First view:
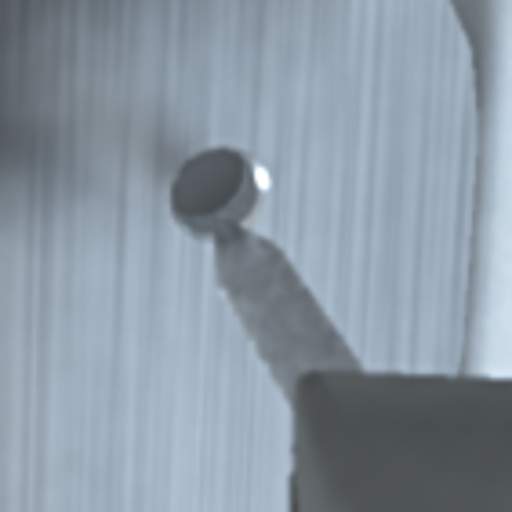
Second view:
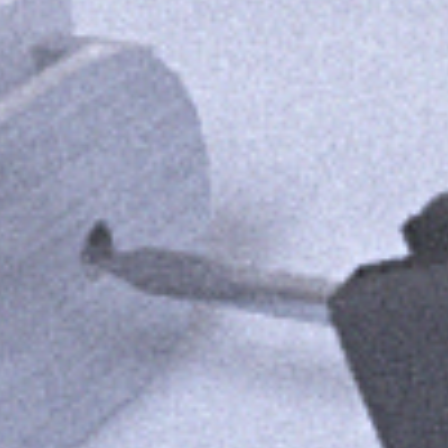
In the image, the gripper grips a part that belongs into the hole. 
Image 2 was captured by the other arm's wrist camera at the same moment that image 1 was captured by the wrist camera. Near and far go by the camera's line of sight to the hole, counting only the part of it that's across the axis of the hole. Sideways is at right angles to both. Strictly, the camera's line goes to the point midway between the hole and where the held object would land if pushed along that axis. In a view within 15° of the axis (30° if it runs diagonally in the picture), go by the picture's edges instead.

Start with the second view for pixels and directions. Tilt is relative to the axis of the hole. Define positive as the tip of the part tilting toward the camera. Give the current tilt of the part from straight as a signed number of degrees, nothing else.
-3

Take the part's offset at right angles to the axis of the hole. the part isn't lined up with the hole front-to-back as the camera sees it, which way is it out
forward, toward the camera

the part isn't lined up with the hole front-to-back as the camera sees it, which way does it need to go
back, away from the camera

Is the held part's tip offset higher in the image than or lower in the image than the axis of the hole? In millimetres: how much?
Lower, 0.6 mm
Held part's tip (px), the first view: x=217, y=220
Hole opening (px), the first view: x=218, y=194
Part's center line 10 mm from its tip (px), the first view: x=287, y=327
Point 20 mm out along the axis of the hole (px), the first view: x=388, y=401
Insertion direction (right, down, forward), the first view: [-0.26, -0.19, 0.95]
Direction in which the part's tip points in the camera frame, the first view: [-0.24, -0.24, 0.94]
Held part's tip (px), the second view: x=92, y=259
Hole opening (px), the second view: x=99, y=252
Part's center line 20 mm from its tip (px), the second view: x=321, y=300
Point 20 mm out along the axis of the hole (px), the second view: x=336, y=293
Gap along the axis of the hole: 0.2 mm
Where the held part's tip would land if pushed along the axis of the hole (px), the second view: x=90, y=259
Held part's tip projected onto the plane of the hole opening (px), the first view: x=216, y=219

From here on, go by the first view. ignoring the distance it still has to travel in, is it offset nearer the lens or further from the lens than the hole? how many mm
further from the lens, 0.9 mm

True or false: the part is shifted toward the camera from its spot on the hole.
False

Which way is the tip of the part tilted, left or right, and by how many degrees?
Right, 3 degrees

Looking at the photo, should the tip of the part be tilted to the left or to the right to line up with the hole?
To the left.
